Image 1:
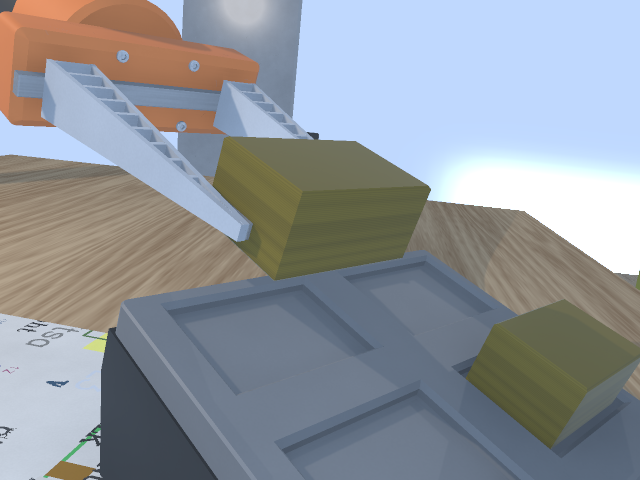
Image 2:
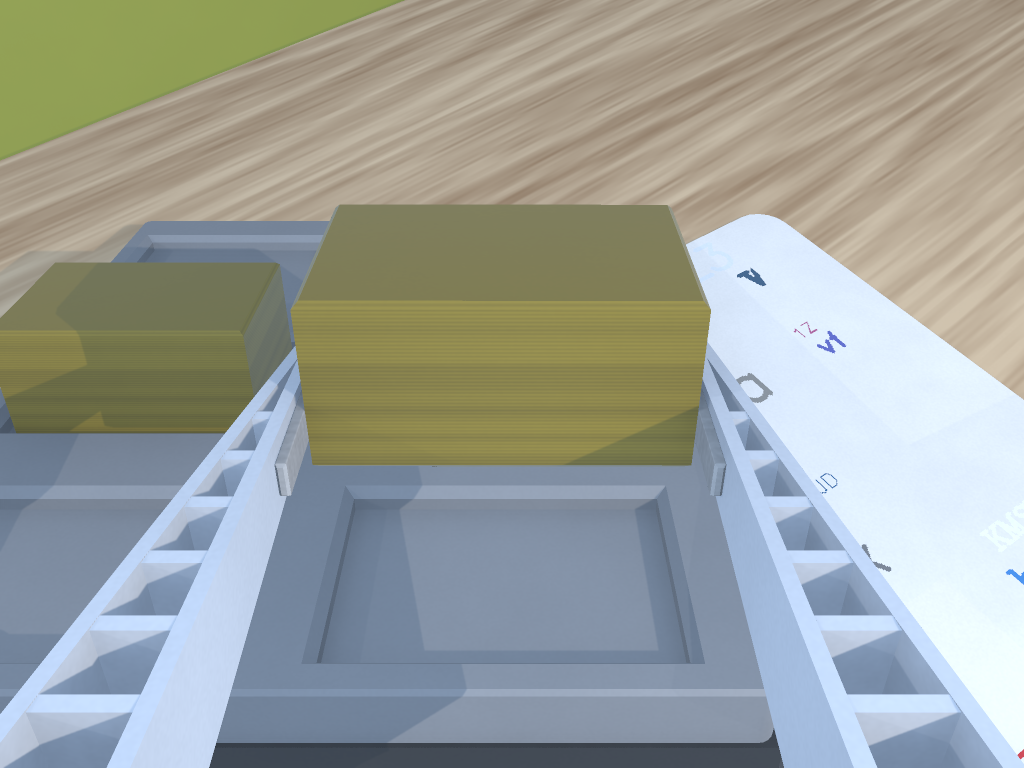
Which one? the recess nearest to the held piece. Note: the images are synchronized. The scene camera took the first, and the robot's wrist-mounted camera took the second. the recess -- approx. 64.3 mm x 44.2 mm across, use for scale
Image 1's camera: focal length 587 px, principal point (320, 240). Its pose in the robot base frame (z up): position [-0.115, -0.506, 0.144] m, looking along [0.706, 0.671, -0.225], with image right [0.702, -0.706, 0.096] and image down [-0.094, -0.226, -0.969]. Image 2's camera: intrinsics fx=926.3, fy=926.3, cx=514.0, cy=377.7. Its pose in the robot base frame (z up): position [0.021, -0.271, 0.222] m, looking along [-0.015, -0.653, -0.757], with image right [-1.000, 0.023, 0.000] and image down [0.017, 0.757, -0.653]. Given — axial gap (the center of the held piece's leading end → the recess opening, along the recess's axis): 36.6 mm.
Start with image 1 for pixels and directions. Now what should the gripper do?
It's lined up and straight, so guide it straight in.
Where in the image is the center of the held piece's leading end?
(307, 240)
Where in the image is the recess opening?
(276, 325)
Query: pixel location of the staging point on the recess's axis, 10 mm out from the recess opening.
(284, 303)
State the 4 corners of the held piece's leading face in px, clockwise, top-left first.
(208, 219), (331, 209), (397, 258), (274, 281)
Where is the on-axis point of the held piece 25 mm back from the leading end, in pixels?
(330, 172)
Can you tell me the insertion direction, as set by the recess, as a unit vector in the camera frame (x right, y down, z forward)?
[-0.30, 0.86, 0.42]
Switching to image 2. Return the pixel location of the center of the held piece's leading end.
(503, 402)
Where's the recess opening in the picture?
(504, 564)
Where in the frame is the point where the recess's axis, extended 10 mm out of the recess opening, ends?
(504, 524)
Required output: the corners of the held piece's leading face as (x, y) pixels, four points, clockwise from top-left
(354, 349), (653, 349), (683, 466), (320, 466)
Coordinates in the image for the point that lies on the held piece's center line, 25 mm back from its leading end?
(502, 268)
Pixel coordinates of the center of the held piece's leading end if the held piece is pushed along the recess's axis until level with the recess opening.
(504, 561)
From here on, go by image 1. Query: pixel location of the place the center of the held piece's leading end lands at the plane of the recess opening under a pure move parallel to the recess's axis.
(278, 327)
